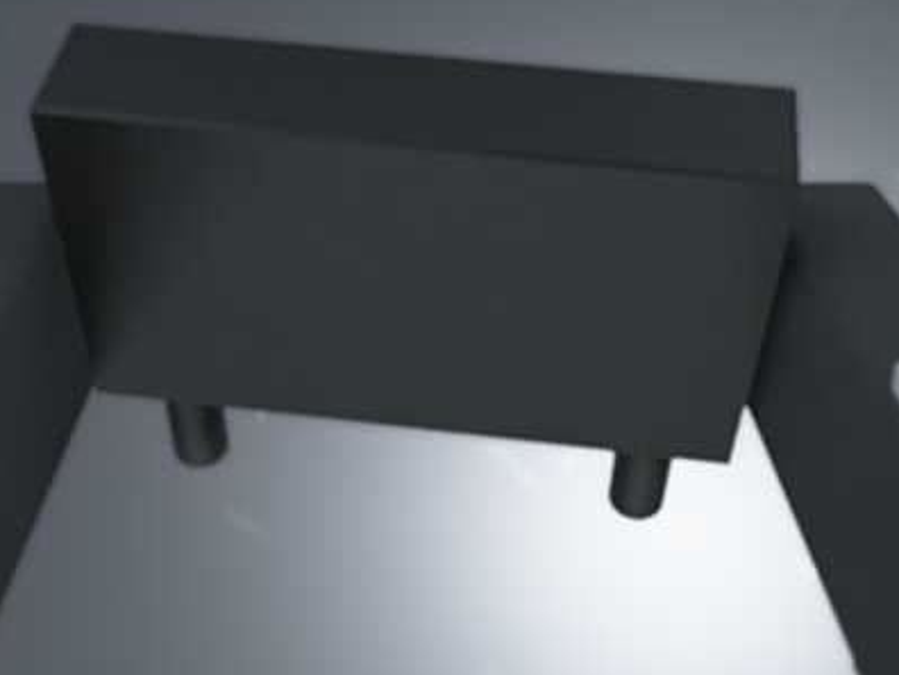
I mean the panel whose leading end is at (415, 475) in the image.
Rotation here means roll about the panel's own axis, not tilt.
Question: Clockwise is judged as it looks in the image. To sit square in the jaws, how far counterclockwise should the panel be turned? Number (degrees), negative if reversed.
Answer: 8
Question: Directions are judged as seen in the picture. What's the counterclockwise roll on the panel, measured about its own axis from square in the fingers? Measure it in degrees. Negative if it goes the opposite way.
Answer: -8
